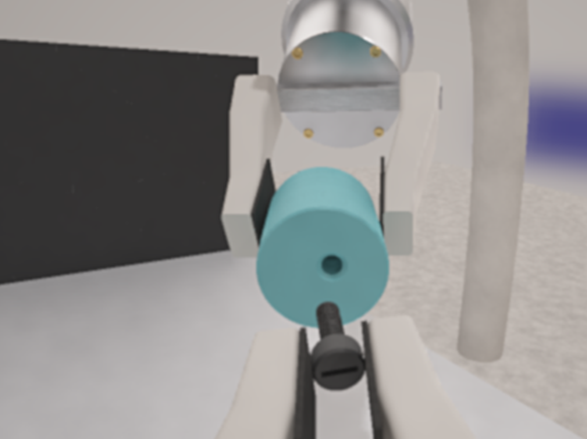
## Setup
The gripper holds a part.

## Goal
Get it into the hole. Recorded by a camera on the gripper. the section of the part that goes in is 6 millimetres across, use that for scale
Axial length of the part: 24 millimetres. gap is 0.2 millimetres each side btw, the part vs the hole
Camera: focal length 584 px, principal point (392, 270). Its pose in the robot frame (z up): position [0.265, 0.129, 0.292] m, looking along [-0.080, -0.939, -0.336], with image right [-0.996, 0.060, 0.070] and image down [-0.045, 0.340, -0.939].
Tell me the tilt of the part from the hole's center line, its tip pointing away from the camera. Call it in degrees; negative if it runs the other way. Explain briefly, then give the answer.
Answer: If it were straight, the part would be seen about 27° from end-on
It's seen about 32° from end-on
Its back end leans 32 - 27 = 5° away from the camera, so its tip points toward the camera
So: -5

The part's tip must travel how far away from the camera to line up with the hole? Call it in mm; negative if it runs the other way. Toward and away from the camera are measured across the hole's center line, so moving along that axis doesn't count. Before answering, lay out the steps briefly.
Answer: Tip at (327, 311), hole at (332, 266)
Gap along the axis ≈ 28.9 mm
Pushed straight in, it lands at (326, 265)
Its miss has a component of 1.5 px toward the camera
Scale that way ≈ 3.16 px/mm
Offset = 1.5 / 3.16 = 0.5 mm
So: 0.5

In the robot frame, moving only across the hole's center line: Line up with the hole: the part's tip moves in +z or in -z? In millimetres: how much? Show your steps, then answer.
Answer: Move right ≈ 1.7 mm, along [-1.00, -0.05, 0.07]
Move away from the camera ≈ 0.5 mm, along [-0.06, -0.06, -1.00]
z: 1.7 × 0.07 + 0.5 × -1.0 = -0.4 mm
So: -z, 0.4 mm

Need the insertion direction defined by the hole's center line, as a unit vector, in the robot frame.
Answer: [0.06, -1.00, 0.06]

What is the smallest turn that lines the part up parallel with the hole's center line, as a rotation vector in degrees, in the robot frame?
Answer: [4, 0, -6]

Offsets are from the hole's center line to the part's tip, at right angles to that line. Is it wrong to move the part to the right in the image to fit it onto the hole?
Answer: No

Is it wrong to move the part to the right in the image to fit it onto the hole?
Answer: No

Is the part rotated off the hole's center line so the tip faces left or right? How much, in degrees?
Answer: left, 5°

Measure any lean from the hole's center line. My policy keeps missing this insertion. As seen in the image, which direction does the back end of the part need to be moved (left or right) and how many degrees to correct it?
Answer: Left, 5 degrees

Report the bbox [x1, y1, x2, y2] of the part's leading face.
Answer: [315, 300, 338, 320]

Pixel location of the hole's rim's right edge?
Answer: (343, 266)

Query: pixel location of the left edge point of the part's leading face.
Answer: (315, 312)

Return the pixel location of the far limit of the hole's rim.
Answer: (332, 276)

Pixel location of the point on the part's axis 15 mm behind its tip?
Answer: (334, 346)

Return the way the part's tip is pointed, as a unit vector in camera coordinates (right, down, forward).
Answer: [-0.20, -0.46, 0.86]

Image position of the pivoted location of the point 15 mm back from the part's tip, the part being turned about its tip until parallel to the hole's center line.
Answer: (328, 341)
